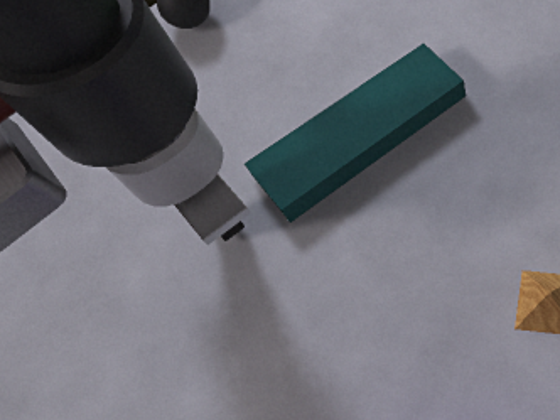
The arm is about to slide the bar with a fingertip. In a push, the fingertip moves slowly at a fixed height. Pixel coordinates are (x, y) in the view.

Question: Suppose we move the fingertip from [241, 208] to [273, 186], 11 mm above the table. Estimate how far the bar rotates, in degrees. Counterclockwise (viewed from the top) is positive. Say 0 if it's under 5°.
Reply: 0
